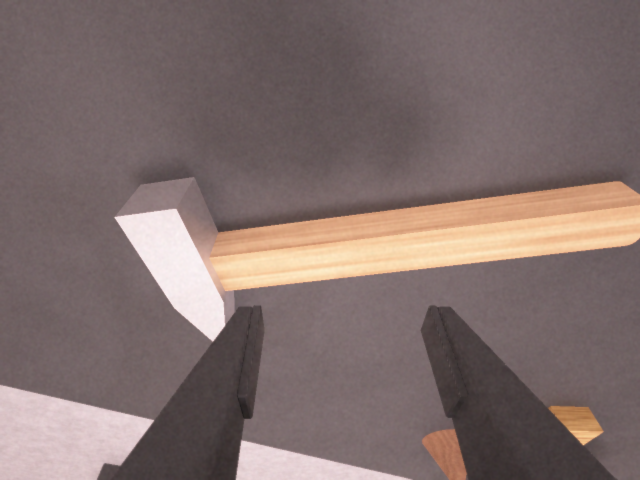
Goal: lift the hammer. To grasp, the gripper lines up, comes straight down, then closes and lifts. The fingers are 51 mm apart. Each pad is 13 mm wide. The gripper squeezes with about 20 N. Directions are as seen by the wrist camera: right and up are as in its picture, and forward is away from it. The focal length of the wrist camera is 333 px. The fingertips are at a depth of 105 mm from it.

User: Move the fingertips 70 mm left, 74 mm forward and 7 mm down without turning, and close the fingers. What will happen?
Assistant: It's held firmly, and lifts cleanly.

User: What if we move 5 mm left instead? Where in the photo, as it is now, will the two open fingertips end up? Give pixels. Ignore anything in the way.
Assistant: (246, 317) and (407, 317)

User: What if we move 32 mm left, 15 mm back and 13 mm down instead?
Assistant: (135, 380) and (325, 380)

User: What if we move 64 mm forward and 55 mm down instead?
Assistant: (284, 397) and (384, 397)

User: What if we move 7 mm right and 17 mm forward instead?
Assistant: (289, 306) and (427, 307)

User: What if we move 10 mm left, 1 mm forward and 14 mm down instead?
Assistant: (231, 360) and (391, 360)

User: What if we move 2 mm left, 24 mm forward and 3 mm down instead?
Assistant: (268, 309) and (399, 310)

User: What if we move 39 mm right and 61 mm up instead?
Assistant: (386, 125) and (546, 127)
